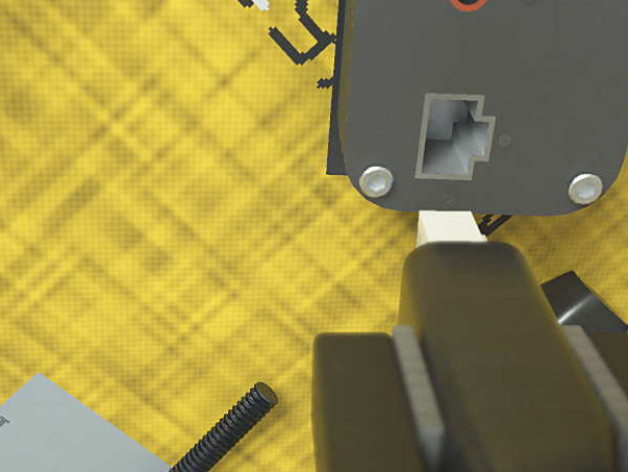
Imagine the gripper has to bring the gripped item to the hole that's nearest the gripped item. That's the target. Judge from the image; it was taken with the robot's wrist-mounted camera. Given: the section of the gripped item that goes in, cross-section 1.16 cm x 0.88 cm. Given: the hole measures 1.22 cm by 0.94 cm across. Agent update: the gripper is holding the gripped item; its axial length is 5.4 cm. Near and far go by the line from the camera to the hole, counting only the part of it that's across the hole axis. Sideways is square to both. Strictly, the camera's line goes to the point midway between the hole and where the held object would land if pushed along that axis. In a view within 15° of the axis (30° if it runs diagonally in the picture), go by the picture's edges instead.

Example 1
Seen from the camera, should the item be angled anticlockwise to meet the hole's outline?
No
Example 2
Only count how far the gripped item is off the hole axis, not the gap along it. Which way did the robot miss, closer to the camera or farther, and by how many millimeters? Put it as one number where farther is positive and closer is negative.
+2.8 mm
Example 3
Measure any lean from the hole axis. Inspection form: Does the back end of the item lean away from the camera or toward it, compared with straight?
The back end leans 2° toward the camera.
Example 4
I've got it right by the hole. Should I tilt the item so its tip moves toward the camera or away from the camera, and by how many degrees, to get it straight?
Tip toward the camera, 2°
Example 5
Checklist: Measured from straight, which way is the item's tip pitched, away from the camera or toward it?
The tip is pitched 2° away from the camera.
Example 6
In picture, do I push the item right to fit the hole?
Yes
